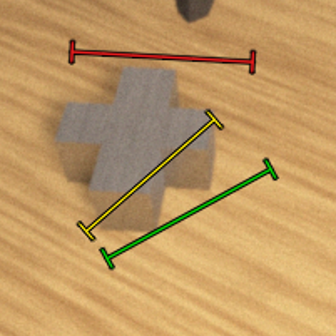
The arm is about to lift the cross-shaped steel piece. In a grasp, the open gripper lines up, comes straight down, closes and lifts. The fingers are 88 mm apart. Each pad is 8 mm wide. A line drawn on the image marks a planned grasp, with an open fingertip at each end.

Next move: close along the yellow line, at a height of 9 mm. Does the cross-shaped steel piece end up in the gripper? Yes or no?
Yes
